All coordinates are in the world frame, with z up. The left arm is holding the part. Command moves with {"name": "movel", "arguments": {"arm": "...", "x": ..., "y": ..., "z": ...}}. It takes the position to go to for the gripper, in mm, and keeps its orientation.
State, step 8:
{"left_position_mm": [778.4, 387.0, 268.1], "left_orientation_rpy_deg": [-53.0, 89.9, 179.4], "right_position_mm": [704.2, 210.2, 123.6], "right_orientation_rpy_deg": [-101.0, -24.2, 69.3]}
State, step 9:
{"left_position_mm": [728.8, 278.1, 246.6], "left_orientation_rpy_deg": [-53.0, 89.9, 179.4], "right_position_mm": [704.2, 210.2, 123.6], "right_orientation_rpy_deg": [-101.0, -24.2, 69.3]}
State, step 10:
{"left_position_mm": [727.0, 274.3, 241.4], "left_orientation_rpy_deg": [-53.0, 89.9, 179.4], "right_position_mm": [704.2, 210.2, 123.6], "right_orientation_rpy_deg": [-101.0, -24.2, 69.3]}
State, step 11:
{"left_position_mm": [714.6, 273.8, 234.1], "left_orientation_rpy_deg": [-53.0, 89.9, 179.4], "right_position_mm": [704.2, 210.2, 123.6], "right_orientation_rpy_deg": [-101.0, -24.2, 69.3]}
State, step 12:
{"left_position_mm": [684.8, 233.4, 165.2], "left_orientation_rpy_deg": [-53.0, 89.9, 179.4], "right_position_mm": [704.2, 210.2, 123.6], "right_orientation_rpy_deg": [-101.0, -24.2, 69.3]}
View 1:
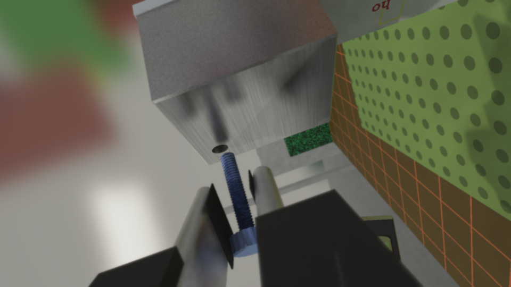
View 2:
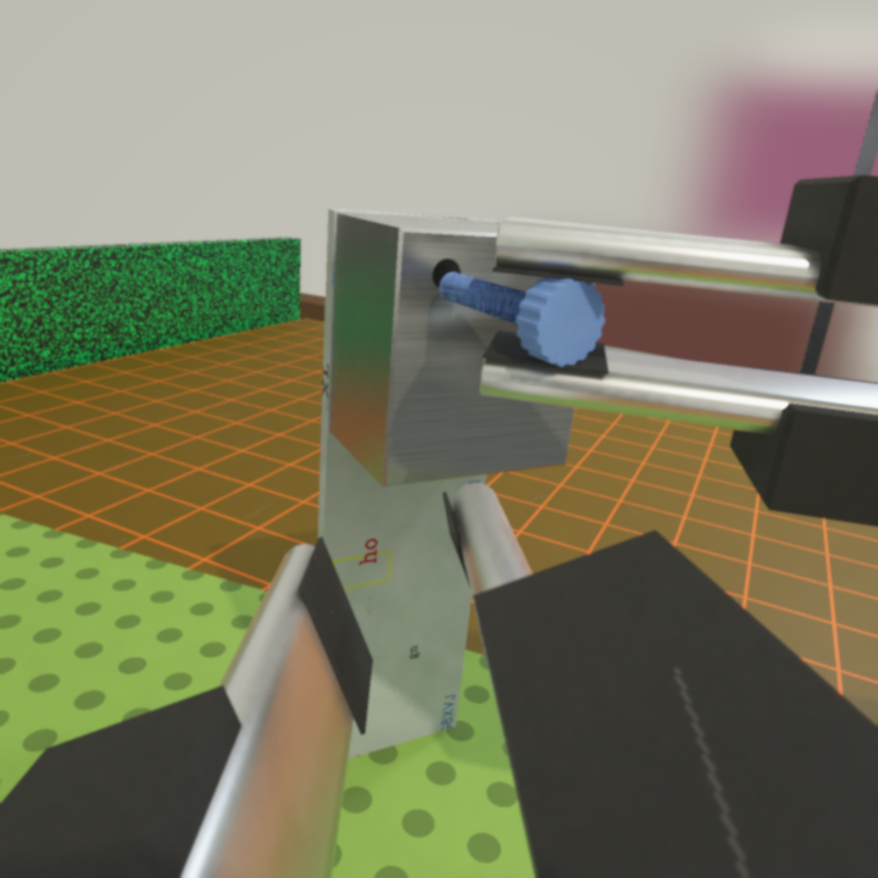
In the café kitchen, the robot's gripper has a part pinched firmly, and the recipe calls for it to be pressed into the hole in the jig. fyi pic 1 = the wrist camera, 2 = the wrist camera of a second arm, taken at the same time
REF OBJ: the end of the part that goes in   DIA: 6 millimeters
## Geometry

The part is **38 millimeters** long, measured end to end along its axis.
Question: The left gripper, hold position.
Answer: {"name": "movel", "arguments": {"arm": "left", "x": 684.8, "y": 233.4, "z": 165.2}}

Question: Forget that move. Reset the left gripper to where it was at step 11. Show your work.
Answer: Now at [684.8, 233.4, 165.2]
Move by [29.8, 40.4, 68.9]
x: 684.8 + 29.8 = 714.6
y: 233.4 + 40.4 = 273.8
z: 165.2 + 68.9 = 234.1
Final answer: {"name": "movel", "arguments": {"arm": "left", "x": 714.6, "y": 273.8, "z": 234.1}}
